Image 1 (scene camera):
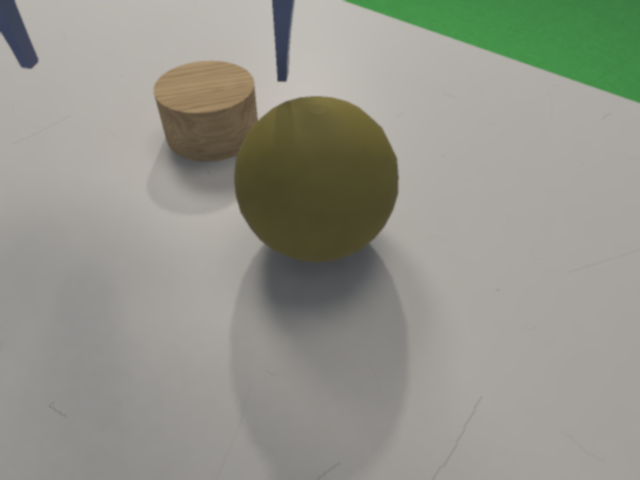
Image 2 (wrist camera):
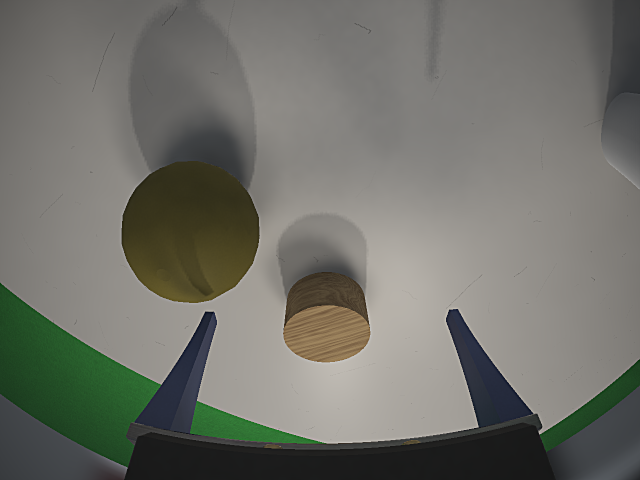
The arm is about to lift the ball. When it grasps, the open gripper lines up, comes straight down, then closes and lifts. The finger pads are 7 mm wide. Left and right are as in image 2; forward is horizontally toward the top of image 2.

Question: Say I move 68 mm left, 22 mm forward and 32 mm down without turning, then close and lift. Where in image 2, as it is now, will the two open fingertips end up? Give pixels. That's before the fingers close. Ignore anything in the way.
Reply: (108, 234) and (293, 232)

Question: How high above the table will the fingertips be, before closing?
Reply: 34 mm

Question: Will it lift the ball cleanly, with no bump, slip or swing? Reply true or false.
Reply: true

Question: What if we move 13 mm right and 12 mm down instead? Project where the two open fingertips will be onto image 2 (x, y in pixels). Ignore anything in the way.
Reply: (249, 299) and (464, 295)

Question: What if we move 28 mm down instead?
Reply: (229, 275) and (430, 274)
